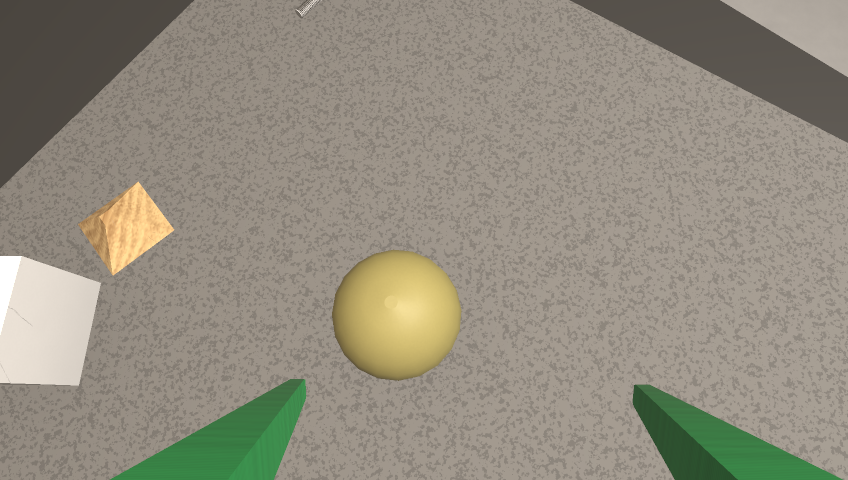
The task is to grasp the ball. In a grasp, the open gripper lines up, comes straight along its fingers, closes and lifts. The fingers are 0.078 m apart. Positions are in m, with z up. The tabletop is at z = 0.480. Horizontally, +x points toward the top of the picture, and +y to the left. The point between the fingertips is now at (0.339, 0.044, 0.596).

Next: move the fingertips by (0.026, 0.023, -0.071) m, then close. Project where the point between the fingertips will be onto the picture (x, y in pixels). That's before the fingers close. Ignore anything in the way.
(395, 324)

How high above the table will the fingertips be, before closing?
0.044 m

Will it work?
No.
